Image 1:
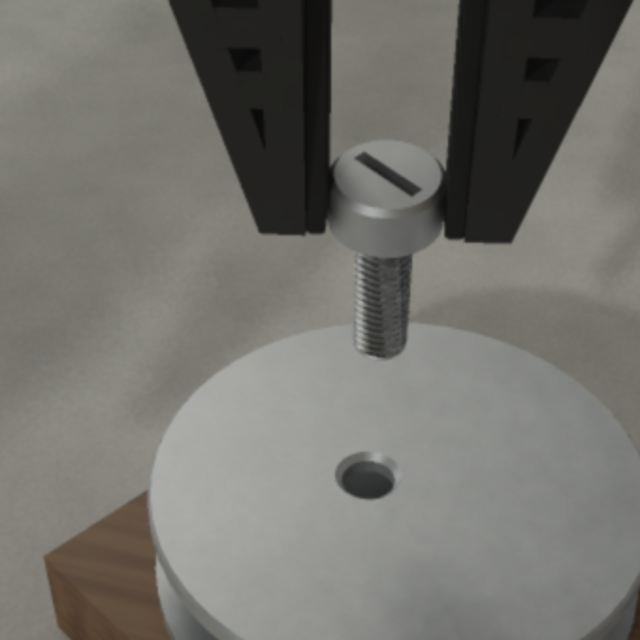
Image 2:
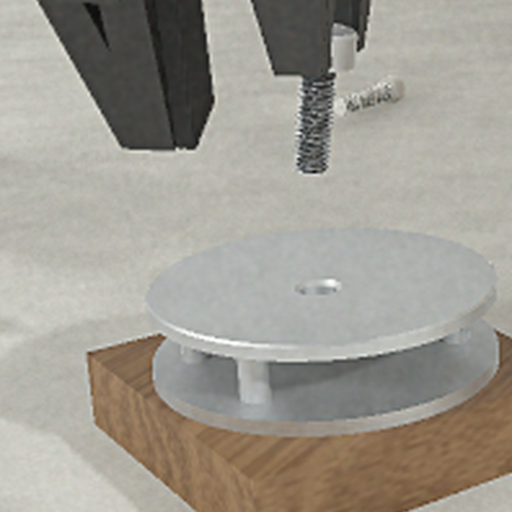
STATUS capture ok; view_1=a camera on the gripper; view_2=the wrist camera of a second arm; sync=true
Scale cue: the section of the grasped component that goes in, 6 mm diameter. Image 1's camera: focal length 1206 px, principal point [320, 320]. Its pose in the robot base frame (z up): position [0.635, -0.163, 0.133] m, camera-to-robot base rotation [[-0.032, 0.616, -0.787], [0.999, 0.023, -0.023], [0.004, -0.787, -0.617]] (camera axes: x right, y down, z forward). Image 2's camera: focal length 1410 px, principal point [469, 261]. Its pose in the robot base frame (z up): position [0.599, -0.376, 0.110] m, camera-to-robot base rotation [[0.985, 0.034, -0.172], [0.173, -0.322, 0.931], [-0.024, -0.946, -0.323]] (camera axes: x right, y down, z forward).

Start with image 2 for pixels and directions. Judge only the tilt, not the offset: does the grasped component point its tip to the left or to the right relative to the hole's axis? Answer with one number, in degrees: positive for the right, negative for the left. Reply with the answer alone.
-8
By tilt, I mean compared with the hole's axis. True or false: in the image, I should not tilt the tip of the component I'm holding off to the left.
True
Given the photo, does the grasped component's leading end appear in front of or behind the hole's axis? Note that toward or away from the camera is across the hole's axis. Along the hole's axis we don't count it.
behind
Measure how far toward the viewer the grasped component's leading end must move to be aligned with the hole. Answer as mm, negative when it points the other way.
1
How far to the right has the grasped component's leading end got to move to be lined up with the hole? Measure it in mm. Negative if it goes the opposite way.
0
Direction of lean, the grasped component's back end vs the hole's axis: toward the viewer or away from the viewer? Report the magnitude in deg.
toward, 3 degrees
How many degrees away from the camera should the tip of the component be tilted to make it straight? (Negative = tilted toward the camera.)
-3°
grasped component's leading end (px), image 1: [379, 341]
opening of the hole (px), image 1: [368, 475]
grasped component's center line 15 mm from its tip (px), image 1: [384, 240]
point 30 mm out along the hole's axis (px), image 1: [376, 270]
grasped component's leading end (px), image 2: [309, 170]
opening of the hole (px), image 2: [318, 287]
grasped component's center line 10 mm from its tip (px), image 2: [315, 111]
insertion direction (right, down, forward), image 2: [0.02, 0.95, 0.32]
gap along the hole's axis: 20 mm
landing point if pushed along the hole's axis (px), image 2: [317, 285]
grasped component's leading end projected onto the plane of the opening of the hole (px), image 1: [374, 473]
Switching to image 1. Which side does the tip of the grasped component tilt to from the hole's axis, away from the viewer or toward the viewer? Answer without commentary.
away
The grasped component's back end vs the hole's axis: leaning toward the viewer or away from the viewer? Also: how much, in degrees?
toward, 9 degrees
